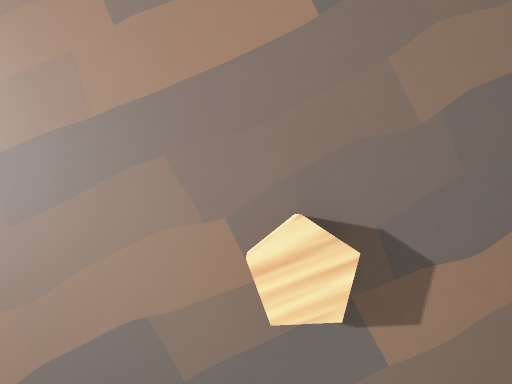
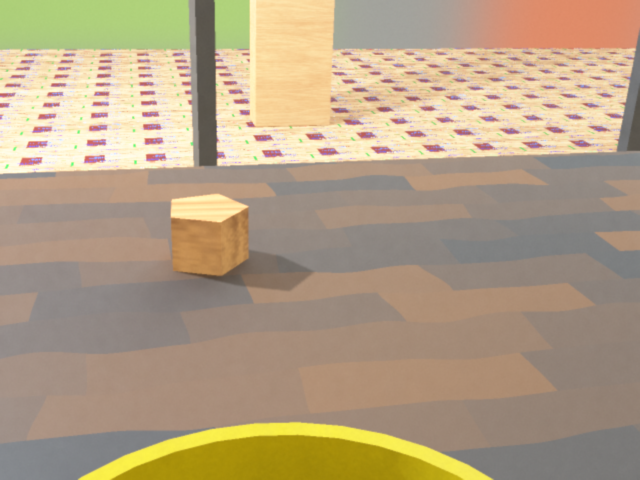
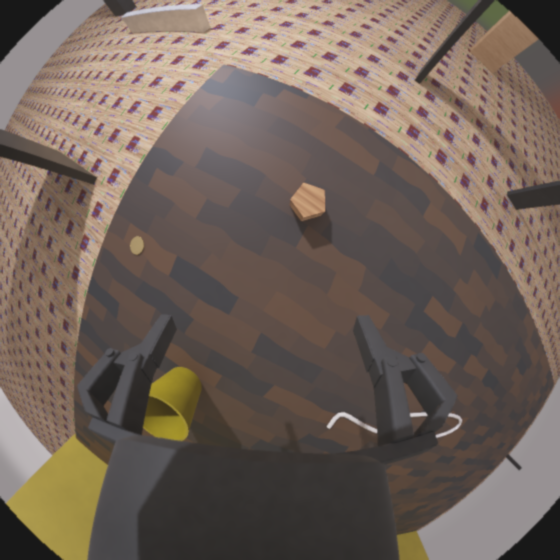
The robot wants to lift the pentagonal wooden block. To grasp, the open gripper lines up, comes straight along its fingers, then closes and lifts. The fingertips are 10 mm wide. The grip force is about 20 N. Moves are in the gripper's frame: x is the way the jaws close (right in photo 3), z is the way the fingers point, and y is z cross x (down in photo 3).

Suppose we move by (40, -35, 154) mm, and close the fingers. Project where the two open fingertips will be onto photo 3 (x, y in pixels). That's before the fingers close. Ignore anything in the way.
(264, 196) and (352, 198)

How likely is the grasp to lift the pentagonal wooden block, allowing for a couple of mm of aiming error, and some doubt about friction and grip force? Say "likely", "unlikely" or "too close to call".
likely
